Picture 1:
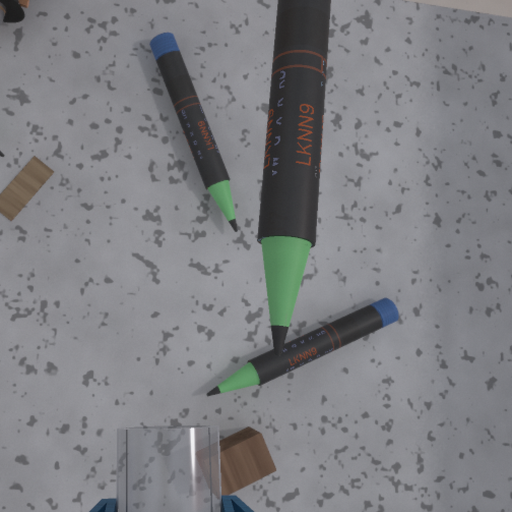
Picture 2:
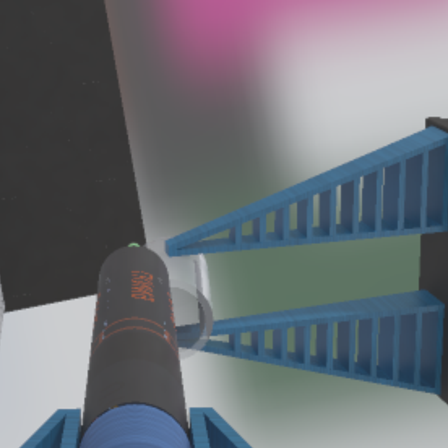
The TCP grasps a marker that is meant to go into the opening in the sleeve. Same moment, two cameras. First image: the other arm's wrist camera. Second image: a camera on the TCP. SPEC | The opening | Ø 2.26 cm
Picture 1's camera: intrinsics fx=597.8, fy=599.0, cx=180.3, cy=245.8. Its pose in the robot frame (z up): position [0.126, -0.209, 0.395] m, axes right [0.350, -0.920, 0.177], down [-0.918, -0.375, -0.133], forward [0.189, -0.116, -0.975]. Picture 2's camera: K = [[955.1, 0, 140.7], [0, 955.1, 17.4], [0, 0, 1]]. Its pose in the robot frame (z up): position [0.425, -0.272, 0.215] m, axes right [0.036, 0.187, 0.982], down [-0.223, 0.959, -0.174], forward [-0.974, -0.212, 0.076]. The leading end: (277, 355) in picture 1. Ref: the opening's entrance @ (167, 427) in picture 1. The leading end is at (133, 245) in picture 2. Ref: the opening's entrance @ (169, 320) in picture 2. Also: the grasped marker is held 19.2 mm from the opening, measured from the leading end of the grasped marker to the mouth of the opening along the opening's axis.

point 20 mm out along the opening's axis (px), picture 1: (166, 352)
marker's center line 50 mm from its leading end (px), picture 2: (134, 299)
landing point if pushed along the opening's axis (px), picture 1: (281, 423)

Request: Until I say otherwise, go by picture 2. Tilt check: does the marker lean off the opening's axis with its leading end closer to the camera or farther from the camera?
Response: farther

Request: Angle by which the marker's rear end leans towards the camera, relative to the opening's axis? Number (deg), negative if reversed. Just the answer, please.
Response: 7.8
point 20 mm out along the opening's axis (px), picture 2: (169, 352)

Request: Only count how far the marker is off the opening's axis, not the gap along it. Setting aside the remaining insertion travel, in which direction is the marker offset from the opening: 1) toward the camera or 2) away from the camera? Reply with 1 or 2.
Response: 1

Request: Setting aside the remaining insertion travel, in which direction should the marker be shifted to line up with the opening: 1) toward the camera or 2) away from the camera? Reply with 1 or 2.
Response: 2
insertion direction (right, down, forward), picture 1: [0.02, 0.97, -0.26]

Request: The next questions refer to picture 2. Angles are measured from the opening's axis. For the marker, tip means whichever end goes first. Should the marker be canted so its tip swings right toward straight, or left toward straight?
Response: Right

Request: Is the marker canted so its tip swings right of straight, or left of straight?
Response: Left
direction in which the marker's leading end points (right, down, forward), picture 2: [-0.01, -0.02, 1.00]
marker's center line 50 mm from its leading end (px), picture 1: (289, 195)
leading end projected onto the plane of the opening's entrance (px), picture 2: (135, 221)
